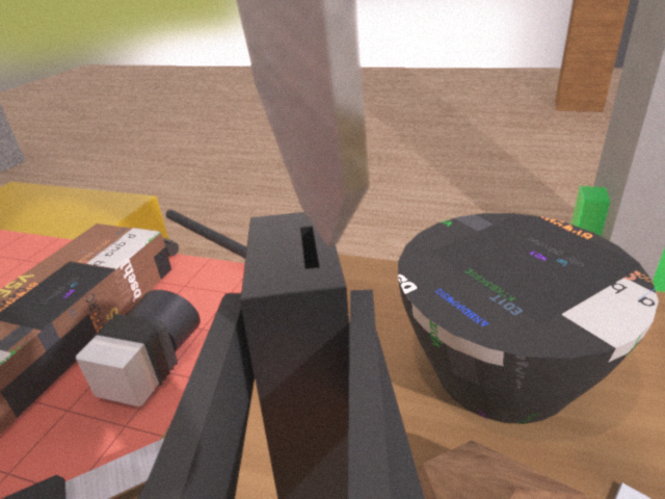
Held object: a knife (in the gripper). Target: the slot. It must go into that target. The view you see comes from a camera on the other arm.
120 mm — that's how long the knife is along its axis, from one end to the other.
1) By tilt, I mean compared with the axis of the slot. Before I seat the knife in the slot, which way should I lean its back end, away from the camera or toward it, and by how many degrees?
Away from the camera, by 15 degrees.
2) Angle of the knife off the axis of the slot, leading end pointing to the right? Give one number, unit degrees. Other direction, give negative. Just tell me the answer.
+3
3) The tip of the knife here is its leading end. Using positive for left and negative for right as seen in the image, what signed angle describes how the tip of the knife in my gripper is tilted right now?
-3°
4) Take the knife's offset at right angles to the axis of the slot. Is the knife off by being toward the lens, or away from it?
Toward the lens, 46.9 mm.
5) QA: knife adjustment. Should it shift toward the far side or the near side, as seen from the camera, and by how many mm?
Far side, 46.9 mm
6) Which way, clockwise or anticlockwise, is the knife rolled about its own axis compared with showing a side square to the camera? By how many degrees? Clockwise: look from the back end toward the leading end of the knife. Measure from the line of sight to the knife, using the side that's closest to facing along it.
16 deg anticlockwise
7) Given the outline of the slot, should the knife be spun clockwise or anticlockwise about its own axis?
clockwise
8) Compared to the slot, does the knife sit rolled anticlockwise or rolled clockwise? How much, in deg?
16 deg anticlockwise
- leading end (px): (317, 223)
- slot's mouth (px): (309, 245)
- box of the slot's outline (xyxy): [300, 225, 320, 269]
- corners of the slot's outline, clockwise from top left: (300, 227), (312, 225), (320, 267), (304, 269)
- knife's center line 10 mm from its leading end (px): (296, 95)
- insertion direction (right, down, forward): [0.07, 0.90, 0.44]
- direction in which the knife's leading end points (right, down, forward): [0.10, 0.74, 0.66]
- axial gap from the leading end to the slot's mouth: 24.2 mm
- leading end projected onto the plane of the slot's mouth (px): (339, 452)
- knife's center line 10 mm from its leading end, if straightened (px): (303, 83)
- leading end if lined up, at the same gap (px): (294, 111)
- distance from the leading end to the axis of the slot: 46.9 mm
